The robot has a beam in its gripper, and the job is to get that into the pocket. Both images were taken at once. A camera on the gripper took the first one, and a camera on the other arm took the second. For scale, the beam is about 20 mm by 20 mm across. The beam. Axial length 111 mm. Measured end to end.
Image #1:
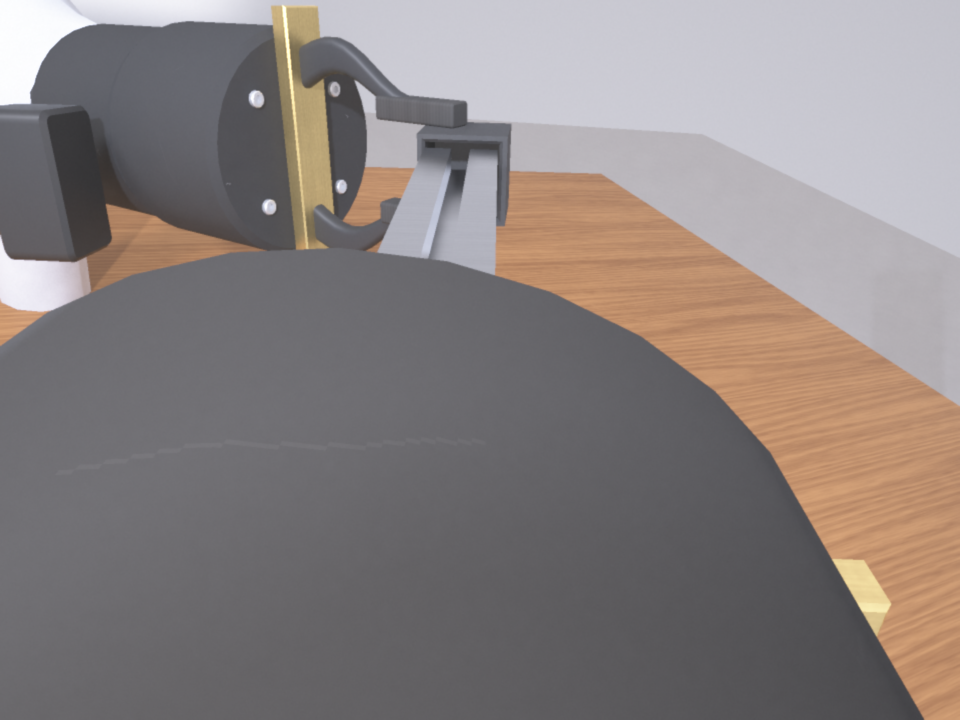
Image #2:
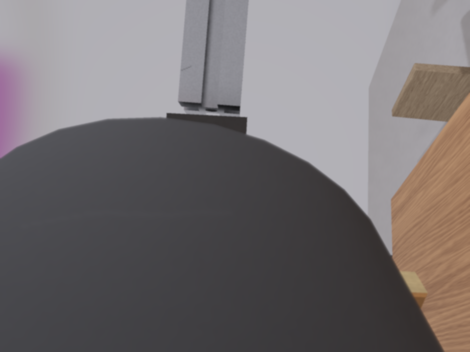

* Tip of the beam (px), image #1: (460, 185)
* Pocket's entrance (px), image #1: (461, 181)
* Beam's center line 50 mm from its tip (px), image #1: (448, 245)
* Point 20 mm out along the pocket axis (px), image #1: (453, 198)
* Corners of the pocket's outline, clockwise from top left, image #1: (424, 142), (499, 144), (497, 218), (425, 215)
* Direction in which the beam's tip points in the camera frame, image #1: [0.03, -0.48, 0.88]
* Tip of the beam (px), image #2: (211, 110)
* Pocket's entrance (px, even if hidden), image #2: (209, 120)
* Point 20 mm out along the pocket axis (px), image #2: (212, 62)
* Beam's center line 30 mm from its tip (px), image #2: (218, 25)
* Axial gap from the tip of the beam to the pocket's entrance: 3 mm
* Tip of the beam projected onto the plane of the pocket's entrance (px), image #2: (210, 120)
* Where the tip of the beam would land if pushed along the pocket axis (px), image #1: (461, 182)

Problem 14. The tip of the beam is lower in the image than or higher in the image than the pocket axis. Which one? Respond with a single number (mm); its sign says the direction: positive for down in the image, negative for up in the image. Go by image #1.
0

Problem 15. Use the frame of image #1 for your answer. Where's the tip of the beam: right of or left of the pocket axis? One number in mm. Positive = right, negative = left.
0

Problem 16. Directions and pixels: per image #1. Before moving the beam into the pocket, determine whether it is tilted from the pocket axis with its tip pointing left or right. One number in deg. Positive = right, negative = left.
-3

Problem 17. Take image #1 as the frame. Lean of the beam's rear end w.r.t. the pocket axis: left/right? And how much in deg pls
Right, 3 degrees

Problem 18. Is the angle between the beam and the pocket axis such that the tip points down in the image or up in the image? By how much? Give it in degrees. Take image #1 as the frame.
Up, 2 degrees
